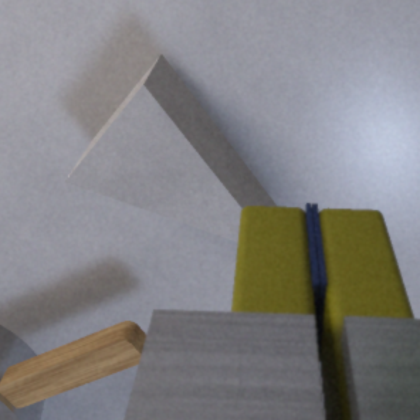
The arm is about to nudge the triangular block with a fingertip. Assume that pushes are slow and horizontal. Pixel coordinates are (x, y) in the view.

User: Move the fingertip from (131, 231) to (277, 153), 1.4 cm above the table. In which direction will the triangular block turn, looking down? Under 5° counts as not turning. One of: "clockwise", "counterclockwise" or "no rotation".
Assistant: counterclockwise
